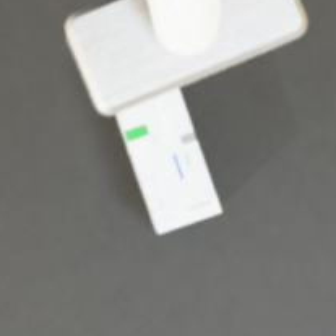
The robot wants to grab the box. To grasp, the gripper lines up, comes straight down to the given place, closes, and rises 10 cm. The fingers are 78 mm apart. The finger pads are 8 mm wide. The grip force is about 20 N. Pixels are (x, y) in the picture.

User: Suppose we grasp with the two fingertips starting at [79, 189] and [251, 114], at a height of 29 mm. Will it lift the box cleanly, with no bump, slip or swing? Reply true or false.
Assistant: true
